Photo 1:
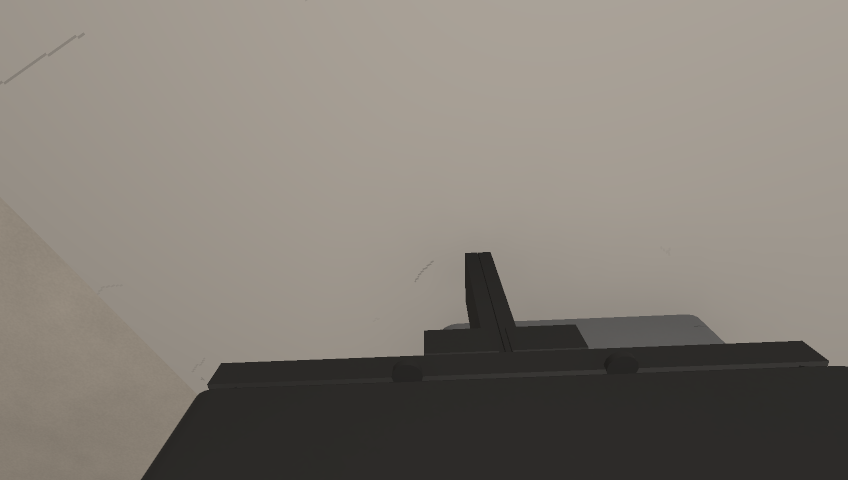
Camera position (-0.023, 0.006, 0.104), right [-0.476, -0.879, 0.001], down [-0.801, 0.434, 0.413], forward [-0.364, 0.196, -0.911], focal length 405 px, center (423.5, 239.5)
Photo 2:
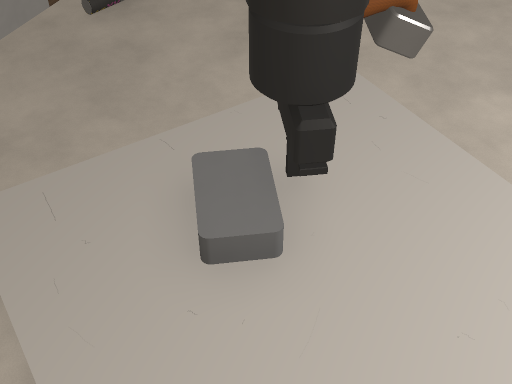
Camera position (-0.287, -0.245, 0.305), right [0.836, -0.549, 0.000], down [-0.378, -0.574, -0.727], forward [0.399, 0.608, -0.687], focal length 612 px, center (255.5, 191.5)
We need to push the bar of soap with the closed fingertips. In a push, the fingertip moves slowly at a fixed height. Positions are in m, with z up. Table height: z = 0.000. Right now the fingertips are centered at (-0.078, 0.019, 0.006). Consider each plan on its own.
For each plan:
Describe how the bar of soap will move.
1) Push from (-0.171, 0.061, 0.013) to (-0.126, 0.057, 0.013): It slides, and turns clockwise by about 20° (seen from above).
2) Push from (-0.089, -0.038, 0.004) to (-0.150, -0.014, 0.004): It slides, and turns clockwise by about 35° (seen from above).
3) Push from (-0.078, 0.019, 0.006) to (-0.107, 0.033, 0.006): It slides, and turns counterclockwise by about 15° (seen from above).
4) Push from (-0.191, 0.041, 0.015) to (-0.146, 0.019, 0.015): It slides along with almost no turn.
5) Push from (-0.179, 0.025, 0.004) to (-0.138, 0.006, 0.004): It slides, and turns counterclockwise by about 15° (seen from above).
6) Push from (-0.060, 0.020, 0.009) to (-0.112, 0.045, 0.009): It slides, and turns counterclockwise by about 25° (seen from above).
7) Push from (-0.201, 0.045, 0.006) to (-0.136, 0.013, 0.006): It slides along with almost no turn.
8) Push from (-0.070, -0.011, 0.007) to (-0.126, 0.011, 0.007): It slides along with almost no turn.
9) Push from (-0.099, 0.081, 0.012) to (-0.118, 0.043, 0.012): It slides along with almost no turn.
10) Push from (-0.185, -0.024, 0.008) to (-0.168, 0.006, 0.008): It slides, and turns clockwise by about 10° (seen from above).
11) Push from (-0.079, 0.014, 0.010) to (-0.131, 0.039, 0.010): It slides, and turns counterclockwise by about 40° (seen from above).
